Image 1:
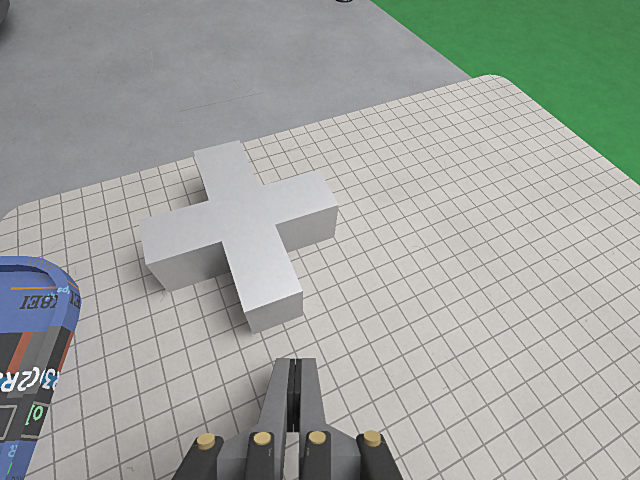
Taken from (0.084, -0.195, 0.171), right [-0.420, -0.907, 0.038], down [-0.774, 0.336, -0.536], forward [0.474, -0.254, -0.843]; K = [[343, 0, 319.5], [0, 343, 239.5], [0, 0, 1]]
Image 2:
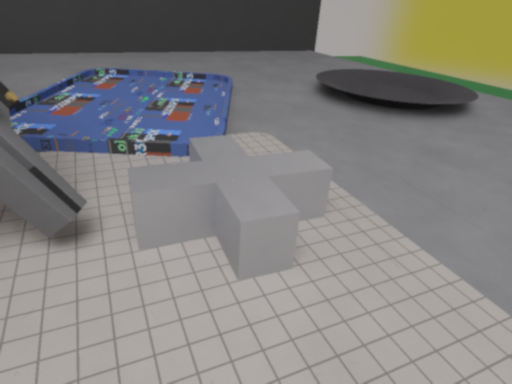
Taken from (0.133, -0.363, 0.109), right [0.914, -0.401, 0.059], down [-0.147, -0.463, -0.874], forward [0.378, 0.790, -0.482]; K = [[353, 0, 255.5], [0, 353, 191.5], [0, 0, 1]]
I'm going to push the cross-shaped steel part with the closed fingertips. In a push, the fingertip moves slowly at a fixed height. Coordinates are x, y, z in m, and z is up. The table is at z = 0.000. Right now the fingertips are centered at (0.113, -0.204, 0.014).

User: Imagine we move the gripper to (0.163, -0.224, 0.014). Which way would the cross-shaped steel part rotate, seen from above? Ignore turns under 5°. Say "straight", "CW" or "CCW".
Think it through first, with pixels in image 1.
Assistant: The push goes from (295, 375) to (293, 265).
In image 1, it goes mostly up.
The center of mass is at (245, 229).
The push's line passes right of the center of mass.
Pushing up, right of the center of mass, turns it counterclockwise.
Answer: CCW
